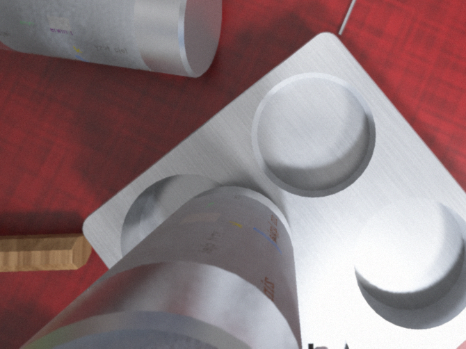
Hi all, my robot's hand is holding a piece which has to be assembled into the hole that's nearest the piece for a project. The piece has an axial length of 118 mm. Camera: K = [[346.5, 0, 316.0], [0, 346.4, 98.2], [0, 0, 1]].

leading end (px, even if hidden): (228, 250)
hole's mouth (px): (185, 238)
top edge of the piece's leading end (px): (229, 189)
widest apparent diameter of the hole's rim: 133 px
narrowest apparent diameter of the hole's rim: 127 px
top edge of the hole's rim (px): (187, 173)
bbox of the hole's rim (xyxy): [120, 174, 249, 305]
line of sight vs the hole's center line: 25°
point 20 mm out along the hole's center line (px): (169, 252)
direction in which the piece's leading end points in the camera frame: [-0.10, 0.06, 0.99]
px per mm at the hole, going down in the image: 2.0
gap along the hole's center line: 5.6 mm
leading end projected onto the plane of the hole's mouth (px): (231, 246)

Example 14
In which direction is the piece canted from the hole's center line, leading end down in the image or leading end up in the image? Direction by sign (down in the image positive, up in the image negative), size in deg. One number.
-1

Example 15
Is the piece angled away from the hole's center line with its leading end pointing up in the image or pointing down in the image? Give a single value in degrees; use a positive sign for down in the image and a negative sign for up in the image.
-1

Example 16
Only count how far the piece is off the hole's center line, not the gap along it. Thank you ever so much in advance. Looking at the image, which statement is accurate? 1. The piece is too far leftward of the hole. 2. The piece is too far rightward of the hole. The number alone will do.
2

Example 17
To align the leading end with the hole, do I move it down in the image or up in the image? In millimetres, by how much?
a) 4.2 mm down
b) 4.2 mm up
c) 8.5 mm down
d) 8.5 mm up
b

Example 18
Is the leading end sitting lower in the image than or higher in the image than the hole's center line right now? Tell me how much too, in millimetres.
lower, 4.2 mm
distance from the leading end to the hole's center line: 24.4 mm
